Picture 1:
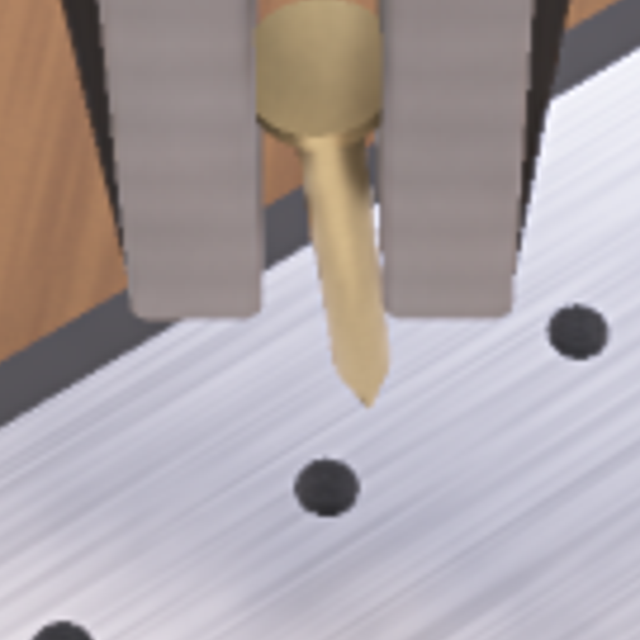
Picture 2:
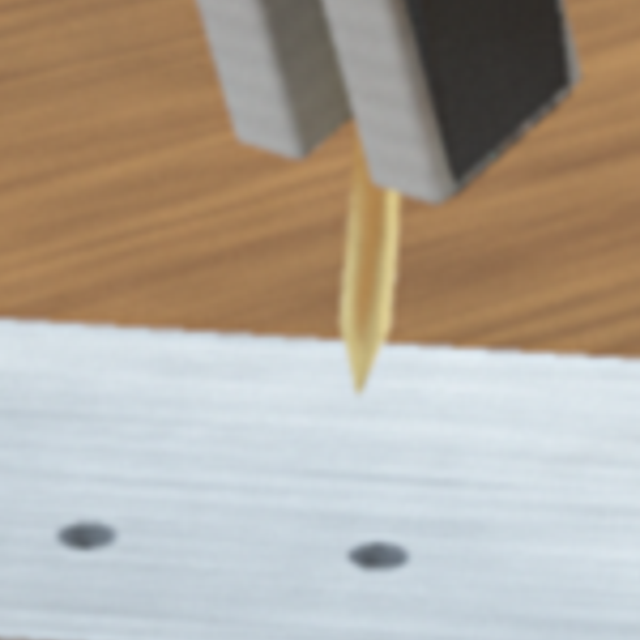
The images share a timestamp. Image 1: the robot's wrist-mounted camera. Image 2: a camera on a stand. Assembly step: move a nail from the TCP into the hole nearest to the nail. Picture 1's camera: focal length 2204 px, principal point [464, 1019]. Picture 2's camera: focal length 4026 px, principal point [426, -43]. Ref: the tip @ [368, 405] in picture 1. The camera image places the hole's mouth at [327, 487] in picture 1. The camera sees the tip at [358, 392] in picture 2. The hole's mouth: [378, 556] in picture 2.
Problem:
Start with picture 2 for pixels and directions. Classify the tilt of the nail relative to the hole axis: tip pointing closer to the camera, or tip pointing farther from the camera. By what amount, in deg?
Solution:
2 degrees farther
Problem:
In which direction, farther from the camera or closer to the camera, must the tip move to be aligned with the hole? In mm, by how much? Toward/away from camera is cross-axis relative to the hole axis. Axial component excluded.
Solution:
3 mm closer
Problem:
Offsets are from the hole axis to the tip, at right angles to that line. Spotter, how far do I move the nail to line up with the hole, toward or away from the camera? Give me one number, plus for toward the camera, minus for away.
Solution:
+3 mm
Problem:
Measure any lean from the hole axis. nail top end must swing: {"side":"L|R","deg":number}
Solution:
{"side":"L","deg":4}
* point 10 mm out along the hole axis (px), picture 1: [324, 407]
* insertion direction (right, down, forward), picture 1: [-0.04, 0.27, 0.96]
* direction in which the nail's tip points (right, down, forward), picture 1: [0.03, 0.24, 0.97]
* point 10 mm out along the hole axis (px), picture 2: [379, 427]
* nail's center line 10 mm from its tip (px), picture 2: [370, 263]
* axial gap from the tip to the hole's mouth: 12 mm
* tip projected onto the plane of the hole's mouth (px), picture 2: [357, 540]
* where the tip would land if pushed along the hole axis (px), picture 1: [368, 498]
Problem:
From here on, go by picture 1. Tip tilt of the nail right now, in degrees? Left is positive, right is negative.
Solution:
-4°
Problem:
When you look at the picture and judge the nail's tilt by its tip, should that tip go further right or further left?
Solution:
The tip should go further left.
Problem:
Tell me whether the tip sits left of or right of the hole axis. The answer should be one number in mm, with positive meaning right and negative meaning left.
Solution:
+3
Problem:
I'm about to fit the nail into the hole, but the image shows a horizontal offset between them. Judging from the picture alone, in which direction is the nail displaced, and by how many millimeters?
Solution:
Right, 3 mm.
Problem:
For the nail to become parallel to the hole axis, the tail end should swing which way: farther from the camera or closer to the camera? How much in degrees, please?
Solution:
2 degrees farther
